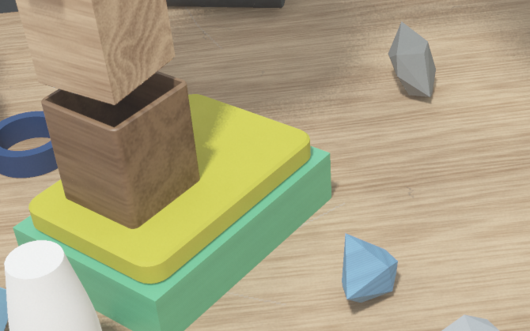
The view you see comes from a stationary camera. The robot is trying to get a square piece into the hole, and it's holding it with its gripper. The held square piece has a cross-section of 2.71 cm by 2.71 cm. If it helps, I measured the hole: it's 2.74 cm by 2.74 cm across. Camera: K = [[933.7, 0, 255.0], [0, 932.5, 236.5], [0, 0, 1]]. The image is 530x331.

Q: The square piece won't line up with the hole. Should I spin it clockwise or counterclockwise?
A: Spin it 5° clockwise.

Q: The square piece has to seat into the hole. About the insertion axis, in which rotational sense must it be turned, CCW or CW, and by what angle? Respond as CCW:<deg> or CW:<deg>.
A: CW:5

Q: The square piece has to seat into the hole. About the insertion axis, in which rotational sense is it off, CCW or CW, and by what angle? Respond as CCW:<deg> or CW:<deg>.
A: CCW:5
